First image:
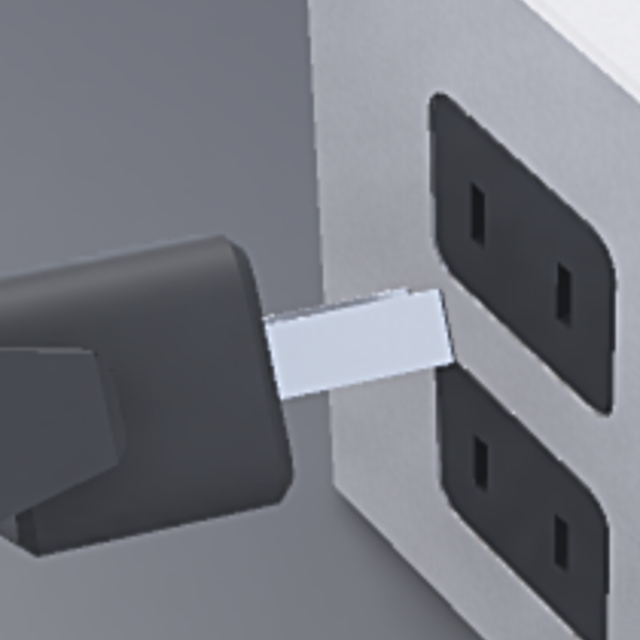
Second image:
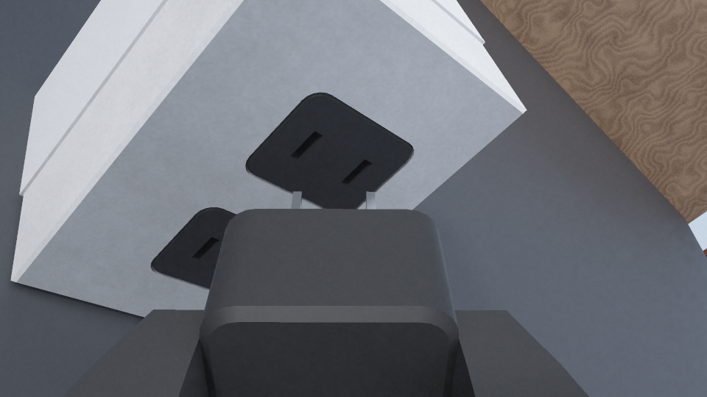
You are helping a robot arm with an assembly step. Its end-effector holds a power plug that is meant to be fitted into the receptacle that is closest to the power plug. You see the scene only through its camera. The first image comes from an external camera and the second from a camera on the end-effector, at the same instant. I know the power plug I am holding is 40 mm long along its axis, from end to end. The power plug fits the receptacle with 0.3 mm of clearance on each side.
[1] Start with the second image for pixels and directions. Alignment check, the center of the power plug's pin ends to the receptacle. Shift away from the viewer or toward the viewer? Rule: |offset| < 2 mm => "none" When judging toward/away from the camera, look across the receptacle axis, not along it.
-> none

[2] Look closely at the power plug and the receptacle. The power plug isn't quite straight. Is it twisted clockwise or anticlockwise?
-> anticlockwise

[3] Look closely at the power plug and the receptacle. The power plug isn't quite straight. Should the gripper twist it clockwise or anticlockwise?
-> clockwise

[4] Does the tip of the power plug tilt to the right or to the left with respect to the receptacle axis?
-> Right

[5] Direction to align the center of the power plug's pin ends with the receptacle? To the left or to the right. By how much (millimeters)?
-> 2.1 mm right

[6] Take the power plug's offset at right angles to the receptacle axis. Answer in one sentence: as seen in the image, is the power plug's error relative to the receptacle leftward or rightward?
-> Its error is leftward.

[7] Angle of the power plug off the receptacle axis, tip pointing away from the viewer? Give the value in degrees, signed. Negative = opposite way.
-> 16

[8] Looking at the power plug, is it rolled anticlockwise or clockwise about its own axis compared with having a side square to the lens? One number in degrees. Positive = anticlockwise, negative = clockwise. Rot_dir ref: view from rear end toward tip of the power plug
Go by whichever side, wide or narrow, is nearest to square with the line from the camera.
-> 1
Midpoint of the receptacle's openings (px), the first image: (520, 256)
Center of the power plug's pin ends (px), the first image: (431, 323)
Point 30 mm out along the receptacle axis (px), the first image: (232, 399)
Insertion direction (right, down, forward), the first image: [0.80, -0.45, 0.39]
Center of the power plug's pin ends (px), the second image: (334, 205)
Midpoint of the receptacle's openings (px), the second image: (332, 160)
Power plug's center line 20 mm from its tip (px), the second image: (332, 278)
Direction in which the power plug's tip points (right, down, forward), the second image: [-0.01, -0.54, 0.84]
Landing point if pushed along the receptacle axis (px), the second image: (323, 169)
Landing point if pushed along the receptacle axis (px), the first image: (520, 278)
